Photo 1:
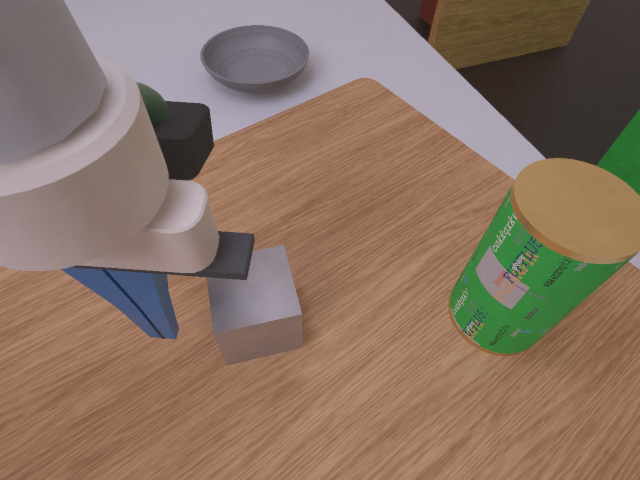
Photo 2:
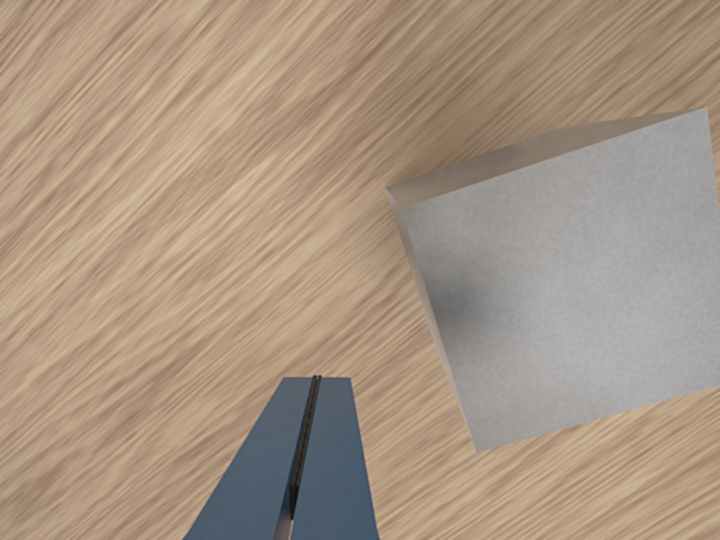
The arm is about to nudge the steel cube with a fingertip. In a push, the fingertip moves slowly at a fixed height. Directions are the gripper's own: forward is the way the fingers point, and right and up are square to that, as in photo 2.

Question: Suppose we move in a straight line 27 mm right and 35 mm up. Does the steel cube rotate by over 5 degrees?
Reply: Yes
